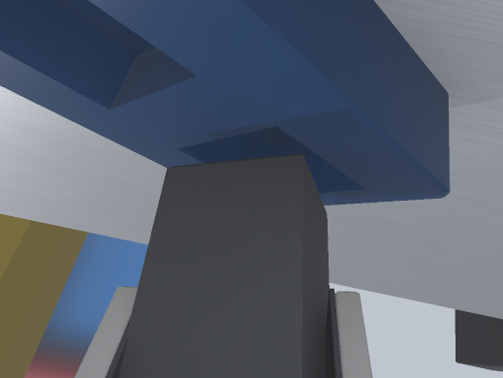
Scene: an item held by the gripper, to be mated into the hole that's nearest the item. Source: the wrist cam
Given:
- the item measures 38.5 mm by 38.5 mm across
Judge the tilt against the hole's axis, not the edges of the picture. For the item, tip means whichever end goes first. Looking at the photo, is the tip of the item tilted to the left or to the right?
To the left.
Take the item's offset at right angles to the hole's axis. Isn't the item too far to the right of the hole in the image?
No
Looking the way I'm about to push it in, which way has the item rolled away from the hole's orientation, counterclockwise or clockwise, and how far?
Clockwise, 26°.
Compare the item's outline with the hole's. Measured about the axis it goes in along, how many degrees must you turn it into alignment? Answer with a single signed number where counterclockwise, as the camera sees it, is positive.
+26 degrees
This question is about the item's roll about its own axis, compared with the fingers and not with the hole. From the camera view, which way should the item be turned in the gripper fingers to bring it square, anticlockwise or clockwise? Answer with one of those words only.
clockwise
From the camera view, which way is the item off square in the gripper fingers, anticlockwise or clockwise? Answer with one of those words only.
anticlockwise
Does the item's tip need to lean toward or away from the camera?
It needs to lean toward the camera.
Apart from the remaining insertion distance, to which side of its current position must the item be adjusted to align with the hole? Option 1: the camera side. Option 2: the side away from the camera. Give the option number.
1
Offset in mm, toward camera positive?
-3.8 mm
